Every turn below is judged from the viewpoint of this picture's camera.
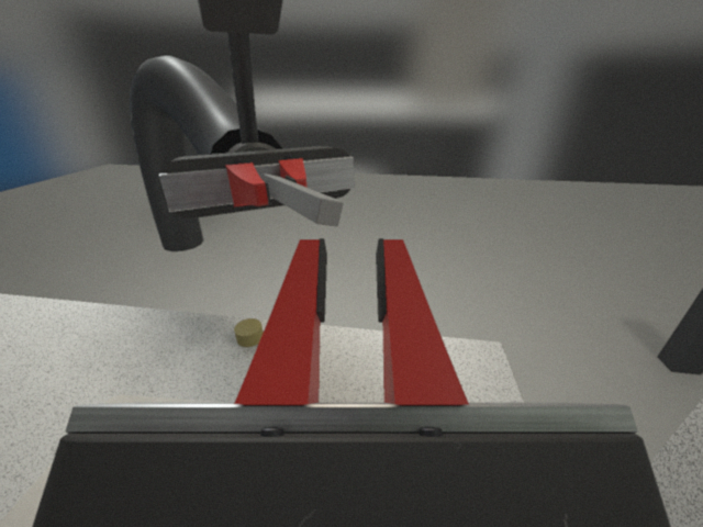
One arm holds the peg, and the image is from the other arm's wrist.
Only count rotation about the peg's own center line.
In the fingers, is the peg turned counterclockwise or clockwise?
clockwise
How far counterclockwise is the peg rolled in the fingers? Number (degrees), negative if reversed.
-18
